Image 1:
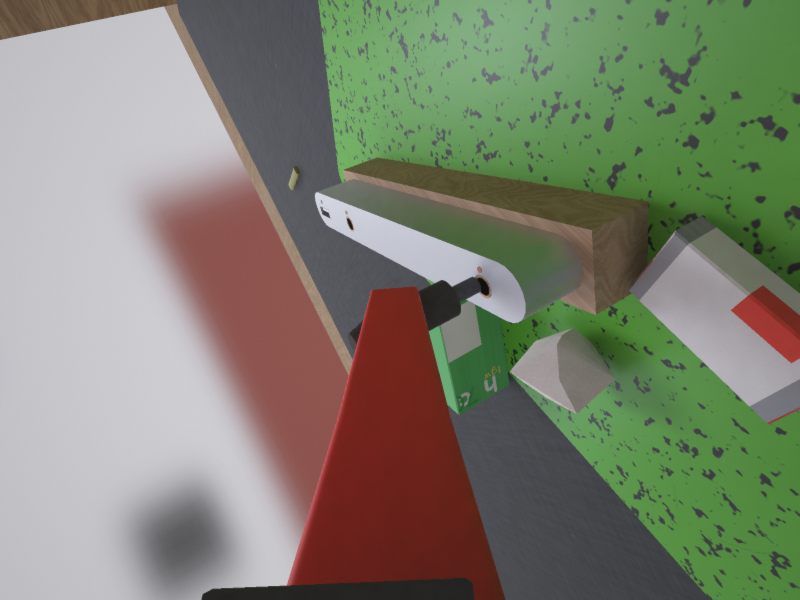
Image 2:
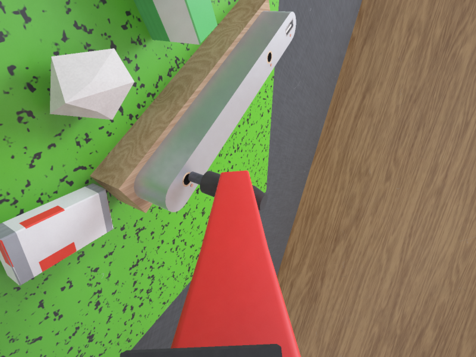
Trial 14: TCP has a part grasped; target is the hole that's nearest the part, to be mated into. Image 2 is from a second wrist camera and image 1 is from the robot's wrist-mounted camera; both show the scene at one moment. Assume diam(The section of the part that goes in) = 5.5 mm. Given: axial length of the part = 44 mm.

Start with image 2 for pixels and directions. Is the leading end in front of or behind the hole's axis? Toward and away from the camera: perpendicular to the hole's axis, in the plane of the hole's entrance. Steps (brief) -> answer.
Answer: Image 2: leading end at (190, 175), hole at (187, 179)
Image 1: leading end at (477, 283), hole at (483, 286)
Let g be the gap along the axis, d the offset away from image 2's camera, and s the offset downward in image 2
s ≈ -2.3 mm
In image 2 it looks 0.8 mm out along the axis: 0.82 g + 0.57 d + 0.01 s = 0.8
In image 1 it looks -1.6 mm across the axis (down is positive): -0.98 d + 0.19 s = -1.6
Solving: g = 0.2 mm, d = 1.2 mm
Answer: Behind
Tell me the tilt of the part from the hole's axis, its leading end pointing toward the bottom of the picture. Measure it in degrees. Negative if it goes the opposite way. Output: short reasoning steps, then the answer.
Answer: Leading end at (190, 175)
30 mm back along its center line: (238, 193)
If it were straight, that would be at (238, 193)
The difference has a component of 0.0 px toward the top of the picture
At about 2.04 px/mm, that's 0.0 / 2.04 = 0.0 mm
Its rear end leans asin(0.0 / 30) = 0° that way
Answer: 0
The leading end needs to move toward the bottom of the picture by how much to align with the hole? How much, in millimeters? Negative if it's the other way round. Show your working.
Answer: Leading end at (190, 175), hole at (187, 179)
Gap along the axis ≈ 0.2 mm
Pushed straight in, it lands at (190, 175)
Its miss has a component of 4.2 px toward the top of the picture
Scale that way ≈ 1.87 px/mm
Offset = 4.2 / 1.87 = 2.2 mm
Answer: 2.2
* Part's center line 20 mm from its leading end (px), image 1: (424, 310)
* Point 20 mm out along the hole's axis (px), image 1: (429, 314)
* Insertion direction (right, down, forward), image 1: [0.85, -0.42, 0.34]
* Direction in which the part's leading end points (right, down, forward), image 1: [0.85, -0.42, 0.34]
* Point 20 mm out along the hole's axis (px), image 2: (218, 190)
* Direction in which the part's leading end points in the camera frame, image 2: [-0.86, -0.29, 0.43]
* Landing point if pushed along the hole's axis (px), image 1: (477, 283)
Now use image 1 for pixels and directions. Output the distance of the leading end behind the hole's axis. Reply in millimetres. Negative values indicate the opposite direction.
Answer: 2.0
